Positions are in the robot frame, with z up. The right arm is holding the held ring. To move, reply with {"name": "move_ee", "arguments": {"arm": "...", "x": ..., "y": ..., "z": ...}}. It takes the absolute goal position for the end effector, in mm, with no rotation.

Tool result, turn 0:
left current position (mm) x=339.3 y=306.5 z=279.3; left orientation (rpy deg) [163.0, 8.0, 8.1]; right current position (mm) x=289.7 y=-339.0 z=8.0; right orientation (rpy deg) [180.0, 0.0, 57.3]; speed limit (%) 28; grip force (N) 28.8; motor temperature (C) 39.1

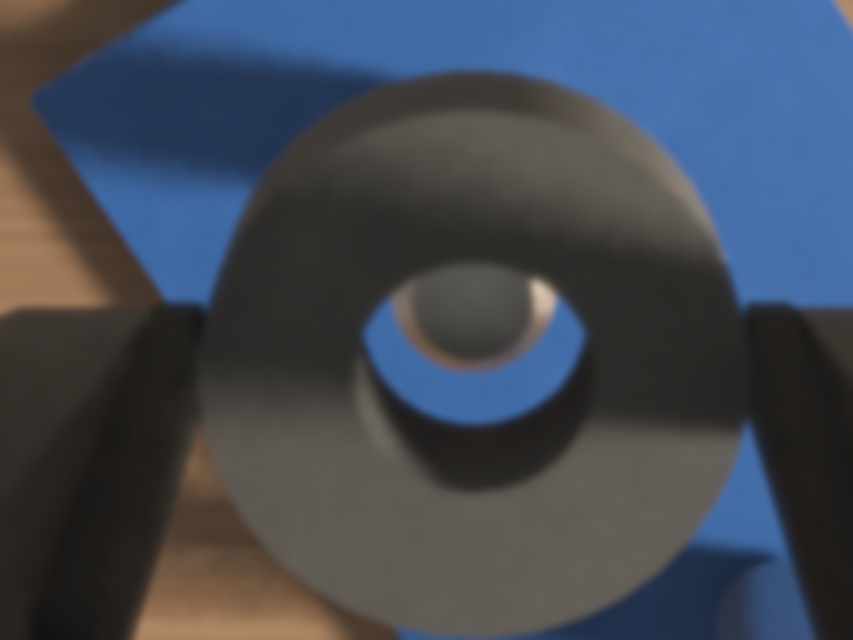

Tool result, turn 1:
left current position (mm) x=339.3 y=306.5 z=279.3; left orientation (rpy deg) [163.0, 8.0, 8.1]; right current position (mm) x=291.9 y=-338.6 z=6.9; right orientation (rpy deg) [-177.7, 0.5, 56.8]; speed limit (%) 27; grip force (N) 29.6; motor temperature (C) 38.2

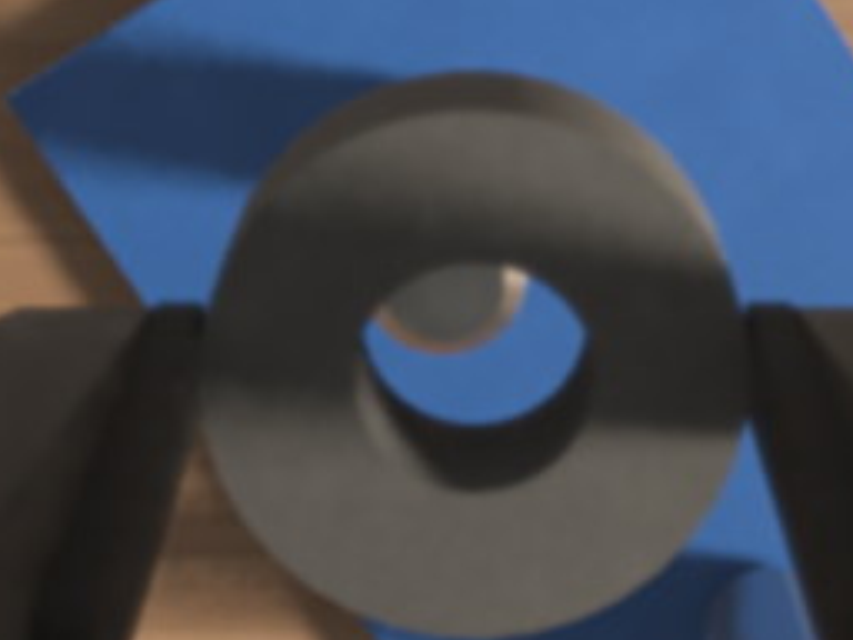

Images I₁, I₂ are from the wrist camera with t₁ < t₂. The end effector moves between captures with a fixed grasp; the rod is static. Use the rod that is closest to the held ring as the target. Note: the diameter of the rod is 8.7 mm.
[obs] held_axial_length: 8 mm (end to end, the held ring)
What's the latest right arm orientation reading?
[-177.7, 0.5, 56.8]
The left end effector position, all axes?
x=339.3 y=306.5 z=279.3
